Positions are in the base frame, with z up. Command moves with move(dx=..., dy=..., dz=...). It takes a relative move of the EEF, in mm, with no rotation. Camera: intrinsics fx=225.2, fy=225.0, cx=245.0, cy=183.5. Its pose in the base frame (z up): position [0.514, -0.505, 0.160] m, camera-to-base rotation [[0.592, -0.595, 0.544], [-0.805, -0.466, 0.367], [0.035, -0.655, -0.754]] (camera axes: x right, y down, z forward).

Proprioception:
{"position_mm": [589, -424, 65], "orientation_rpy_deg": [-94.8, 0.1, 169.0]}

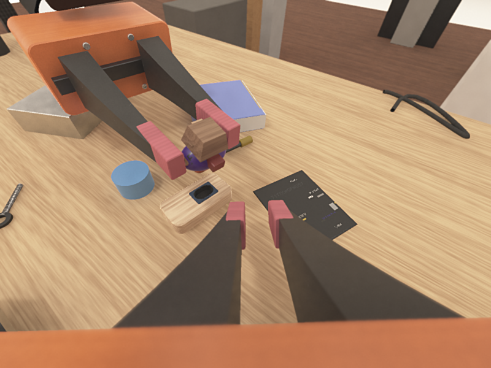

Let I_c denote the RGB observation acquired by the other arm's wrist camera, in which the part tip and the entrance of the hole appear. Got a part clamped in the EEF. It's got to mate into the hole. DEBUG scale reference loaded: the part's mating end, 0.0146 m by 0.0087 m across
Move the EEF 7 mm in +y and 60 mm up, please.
move(dx=0, dy=7, dz=60)

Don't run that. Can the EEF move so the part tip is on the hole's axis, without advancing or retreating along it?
move(dx=0, dy=3, dz=0)
